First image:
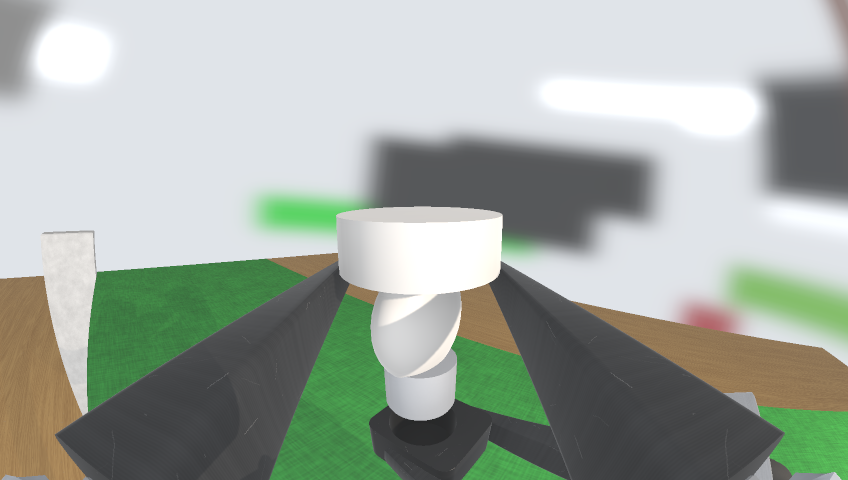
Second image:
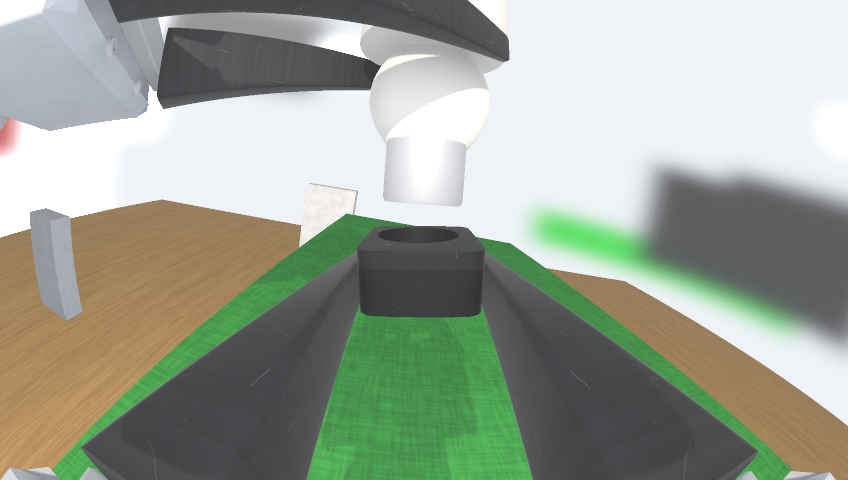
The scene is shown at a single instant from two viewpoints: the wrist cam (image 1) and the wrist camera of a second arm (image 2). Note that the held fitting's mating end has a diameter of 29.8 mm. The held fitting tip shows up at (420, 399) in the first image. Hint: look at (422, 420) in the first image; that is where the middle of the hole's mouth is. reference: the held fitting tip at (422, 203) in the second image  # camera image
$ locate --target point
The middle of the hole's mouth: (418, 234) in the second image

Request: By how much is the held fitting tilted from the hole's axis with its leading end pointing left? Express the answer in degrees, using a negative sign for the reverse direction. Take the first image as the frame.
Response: 0
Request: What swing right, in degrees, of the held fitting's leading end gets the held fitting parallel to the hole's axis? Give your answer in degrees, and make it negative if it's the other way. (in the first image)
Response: 0
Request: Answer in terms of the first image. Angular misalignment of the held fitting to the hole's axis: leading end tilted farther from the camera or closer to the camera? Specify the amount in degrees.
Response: 5° closer
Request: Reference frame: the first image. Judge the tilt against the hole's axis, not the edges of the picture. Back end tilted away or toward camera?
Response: away
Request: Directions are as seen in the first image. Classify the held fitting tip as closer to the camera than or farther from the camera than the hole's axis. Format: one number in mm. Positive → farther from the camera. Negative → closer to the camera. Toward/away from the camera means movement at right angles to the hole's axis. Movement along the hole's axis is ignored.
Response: 2.6
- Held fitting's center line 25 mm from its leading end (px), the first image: (420, 352)
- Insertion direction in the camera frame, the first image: [0.00, 0.97, 0.26]
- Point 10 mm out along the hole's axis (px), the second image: (418, 207)
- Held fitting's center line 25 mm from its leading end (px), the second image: (427, 137)
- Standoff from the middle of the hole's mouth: 11.4 mm
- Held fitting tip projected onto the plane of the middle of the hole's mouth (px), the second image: (422, 233)
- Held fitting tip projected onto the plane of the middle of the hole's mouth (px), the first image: (420, 416)
